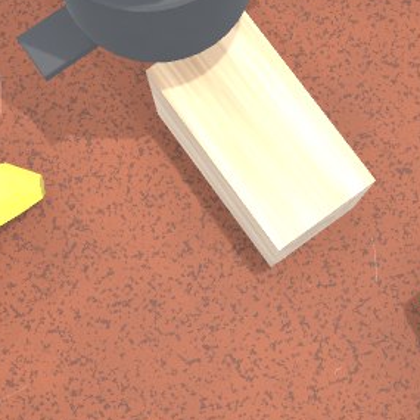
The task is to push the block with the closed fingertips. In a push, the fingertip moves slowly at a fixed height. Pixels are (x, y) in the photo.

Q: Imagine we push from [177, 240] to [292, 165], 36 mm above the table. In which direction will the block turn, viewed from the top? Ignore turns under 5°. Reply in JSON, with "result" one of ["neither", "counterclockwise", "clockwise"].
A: {"result": "counterclockwise"}

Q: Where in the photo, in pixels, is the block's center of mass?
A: [256, 143]

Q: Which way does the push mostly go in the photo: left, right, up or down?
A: right
